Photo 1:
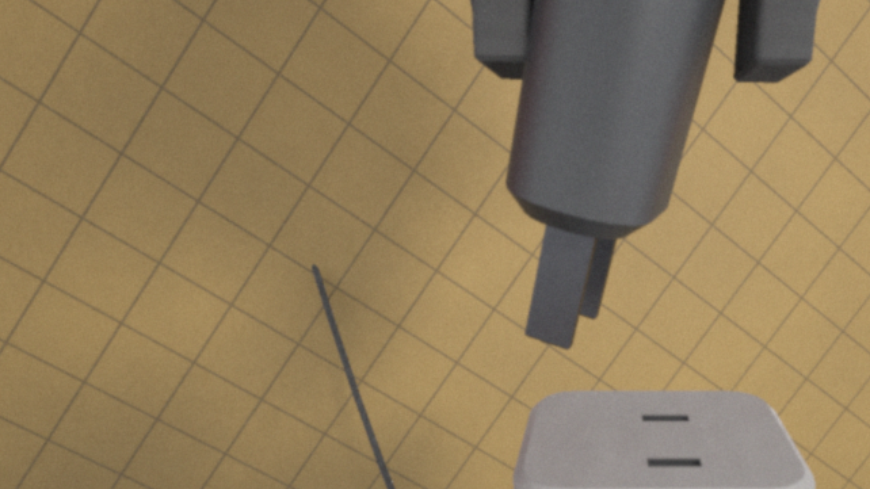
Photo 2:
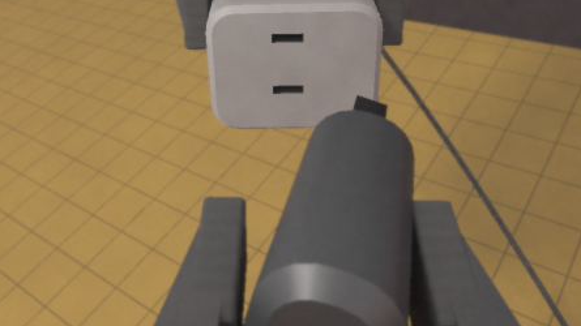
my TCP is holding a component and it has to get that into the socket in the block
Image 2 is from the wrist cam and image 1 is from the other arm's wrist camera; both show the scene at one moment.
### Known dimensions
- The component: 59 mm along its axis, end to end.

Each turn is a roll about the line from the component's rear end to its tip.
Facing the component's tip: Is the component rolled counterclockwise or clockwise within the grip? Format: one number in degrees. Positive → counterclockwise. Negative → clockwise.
13
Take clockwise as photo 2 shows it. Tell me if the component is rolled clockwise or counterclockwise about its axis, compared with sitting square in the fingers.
Clockwise
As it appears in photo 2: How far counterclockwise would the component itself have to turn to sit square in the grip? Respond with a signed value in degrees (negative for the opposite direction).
13
